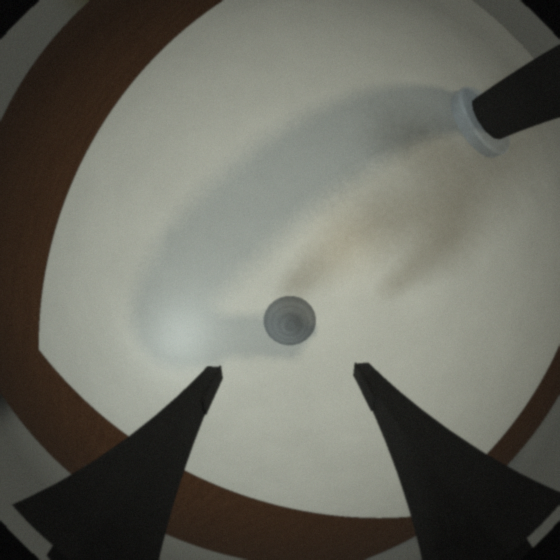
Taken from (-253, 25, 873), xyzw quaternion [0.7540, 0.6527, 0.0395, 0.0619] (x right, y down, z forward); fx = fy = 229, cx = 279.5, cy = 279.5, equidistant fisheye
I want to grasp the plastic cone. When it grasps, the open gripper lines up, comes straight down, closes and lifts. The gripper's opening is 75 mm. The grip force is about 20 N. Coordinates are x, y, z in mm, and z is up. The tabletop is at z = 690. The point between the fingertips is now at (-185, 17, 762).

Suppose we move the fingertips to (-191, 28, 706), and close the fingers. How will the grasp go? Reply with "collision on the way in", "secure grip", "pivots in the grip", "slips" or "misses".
misses

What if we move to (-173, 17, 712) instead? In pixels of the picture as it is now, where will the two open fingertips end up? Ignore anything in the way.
(241, 352) and (337, 350)

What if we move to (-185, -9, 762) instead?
(183, 373) and (309, 376)

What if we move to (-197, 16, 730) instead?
(228, 333) and (339, 330)
